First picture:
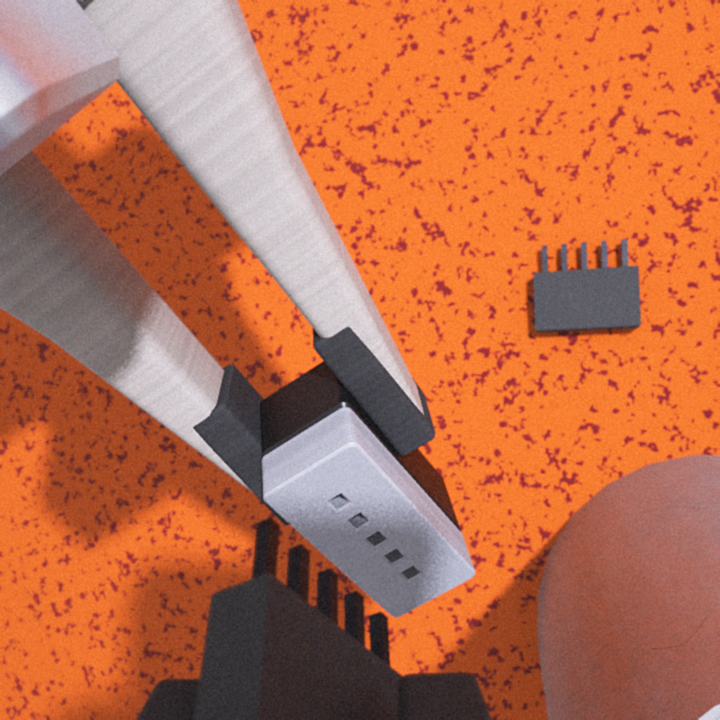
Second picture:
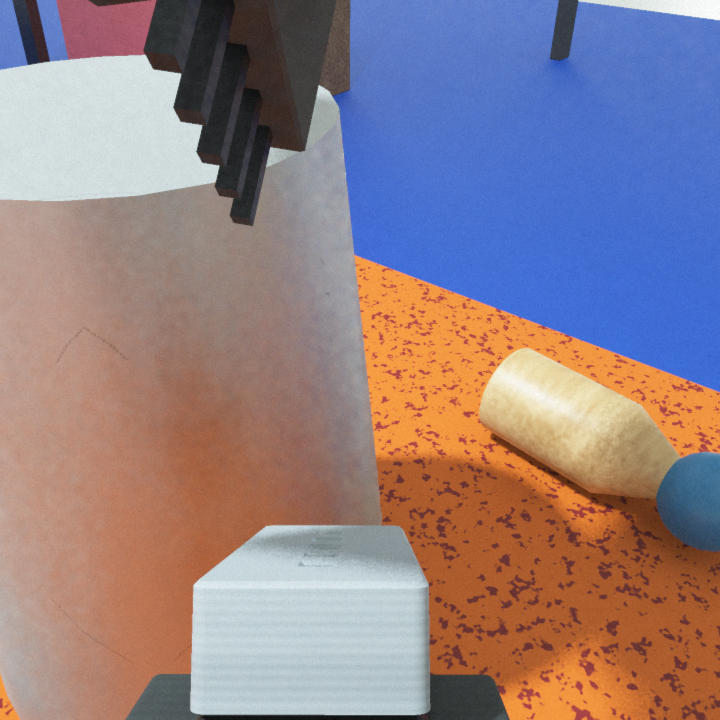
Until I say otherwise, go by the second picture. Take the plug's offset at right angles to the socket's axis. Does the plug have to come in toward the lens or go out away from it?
out
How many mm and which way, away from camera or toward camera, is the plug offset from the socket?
25.0 mm toward the camera.
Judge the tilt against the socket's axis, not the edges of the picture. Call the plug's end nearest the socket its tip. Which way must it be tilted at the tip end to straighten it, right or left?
right
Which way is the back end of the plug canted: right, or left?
It's canted right.
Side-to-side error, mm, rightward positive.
-8.7 mm
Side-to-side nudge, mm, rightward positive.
8.7 mm
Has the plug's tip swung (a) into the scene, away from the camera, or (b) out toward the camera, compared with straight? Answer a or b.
b
